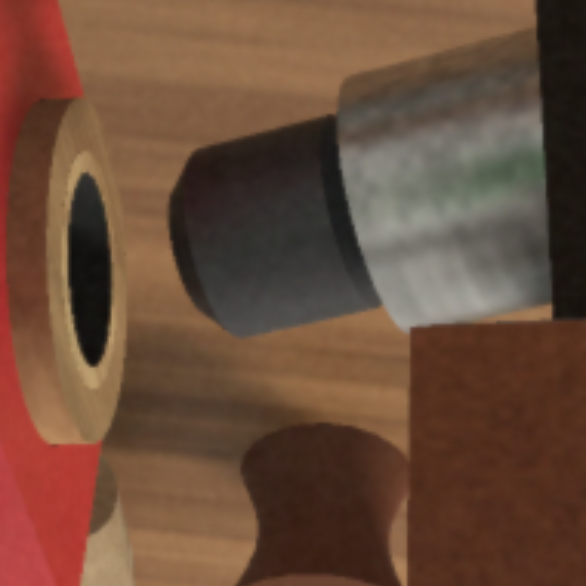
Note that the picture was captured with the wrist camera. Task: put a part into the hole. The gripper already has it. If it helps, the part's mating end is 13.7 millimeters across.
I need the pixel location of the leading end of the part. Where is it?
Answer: (195, 249)
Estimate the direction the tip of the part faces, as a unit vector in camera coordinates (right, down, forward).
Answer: [-0.92, 0.24, 0.31]
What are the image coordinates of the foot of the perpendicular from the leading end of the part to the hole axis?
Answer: (203, 264)
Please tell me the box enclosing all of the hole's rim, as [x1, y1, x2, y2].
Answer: [66, 172, 111, 367]
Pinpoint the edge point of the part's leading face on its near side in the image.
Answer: (172, 252)
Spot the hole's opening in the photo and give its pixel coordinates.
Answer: (90, 269)
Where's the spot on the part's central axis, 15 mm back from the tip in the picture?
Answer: (397, 200)
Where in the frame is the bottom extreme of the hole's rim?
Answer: (94, 367)
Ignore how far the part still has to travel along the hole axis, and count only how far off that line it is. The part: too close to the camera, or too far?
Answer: Too close
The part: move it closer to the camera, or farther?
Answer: Farther
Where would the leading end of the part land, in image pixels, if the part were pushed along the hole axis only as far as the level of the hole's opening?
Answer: (80, 254)
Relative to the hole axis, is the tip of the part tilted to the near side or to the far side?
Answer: Far side
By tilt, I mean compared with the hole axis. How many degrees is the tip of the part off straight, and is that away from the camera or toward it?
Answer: 10°, away from the camera
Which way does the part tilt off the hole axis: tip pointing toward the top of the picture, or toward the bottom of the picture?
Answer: Down
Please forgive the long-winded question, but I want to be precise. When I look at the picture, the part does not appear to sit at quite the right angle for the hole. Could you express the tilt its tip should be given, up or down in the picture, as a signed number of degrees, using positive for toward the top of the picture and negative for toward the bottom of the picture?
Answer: +10°
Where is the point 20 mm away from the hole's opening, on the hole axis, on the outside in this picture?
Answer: (364, 257)
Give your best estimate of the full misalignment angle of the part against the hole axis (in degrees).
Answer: 14
